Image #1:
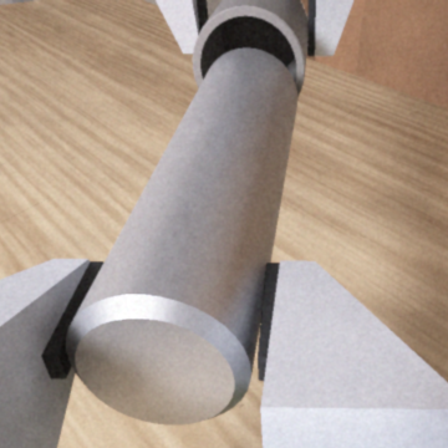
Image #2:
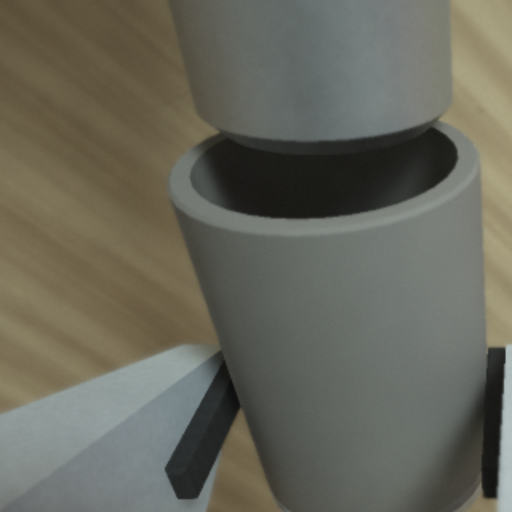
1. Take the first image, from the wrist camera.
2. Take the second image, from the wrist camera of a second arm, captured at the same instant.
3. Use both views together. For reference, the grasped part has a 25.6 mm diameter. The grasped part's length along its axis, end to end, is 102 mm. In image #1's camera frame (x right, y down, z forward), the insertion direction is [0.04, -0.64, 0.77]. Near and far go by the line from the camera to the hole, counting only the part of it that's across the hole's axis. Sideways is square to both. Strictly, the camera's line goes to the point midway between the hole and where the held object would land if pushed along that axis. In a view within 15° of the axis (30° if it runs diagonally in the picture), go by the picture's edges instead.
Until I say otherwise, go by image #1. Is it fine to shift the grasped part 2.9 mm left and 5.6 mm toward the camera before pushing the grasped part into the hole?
Not yet. Tilt the grasped part's back end 2° toward the camera, pivoting on its tip. Then make that move, and guide it straight in.
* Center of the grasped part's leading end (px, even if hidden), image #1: [251, 95]
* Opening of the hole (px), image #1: [248, 69]
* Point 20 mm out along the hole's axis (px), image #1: [239, 94]
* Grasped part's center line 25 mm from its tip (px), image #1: [238, 134]
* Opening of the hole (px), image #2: [327, 158]
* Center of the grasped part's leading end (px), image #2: [330, 117]
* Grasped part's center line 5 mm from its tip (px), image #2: [323, 66]
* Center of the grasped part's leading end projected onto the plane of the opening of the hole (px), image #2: [333, 135]
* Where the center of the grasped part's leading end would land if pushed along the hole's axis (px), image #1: [252, 93]
